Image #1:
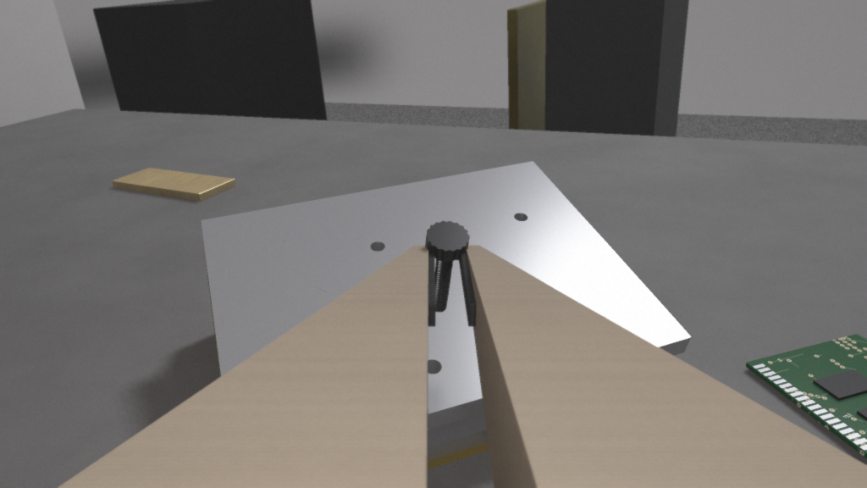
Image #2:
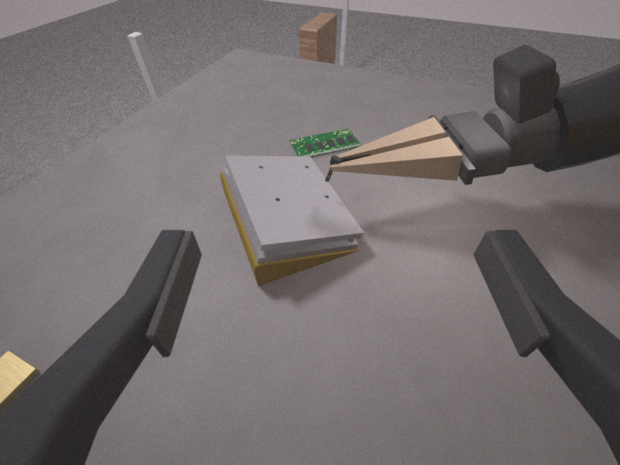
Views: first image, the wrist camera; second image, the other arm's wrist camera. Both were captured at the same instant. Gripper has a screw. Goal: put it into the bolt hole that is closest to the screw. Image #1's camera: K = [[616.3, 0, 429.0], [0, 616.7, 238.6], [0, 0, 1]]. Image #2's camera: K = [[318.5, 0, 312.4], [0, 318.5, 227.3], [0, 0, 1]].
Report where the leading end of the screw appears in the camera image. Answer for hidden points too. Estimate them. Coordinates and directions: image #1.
[438, 306]

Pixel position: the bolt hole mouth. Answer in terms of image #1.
[432, 366]

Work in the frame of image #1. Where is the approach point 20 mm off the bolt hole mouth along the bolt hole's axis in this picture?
[435, 312]

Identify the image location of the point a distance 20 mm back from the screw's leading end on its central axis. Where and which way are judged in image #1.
[446, 249]

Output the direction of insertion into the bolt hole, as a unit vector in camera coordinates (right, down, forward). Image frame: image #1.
[-0.03, 0.77, 0.63]

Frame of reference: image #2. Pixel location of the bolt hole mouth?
[326, 196]

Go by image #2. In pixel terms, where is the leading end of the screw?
[326, 180]

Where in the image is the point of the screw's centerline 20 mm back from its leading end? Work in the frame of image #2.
[334, 162]

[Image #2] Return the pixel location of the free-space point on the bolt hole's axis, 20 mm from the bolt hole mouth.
[333, 179]

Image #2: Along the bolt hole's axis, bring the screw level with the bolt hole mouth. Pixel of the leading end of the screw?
[321, 195]

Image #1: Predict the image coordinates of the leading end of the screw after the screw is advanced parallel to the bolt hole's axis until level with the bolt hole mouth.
[436, 351]

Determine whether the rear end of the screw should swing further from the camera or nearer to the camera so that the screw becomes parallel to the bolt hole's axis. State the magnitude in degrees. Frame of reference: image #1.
further, 4.6°

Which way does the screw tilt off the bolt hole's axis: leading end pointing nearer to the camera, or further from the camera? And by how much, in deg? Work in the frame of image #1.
further, 4.6°

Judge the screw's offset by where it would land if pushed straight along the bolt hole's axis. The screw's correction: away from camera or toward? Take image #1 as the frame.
Toward the camera.

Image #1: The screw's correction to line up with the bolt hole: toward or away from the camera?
Toward

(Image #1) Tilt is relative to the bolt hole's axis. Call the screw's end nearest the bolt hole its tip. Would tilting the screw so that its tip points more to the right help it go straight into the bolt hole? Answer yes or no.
yes

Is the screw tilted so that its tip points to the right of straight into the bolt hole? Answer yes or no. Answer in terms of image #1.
no

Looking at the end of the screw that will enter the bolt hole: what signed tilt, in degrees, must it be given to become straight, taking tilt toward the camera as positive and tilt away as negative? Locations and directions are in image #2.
-3.6°

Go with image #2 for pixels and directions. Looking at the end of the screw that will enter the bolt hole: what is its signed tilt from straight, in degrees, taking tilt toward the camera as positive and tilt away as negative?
3.6°
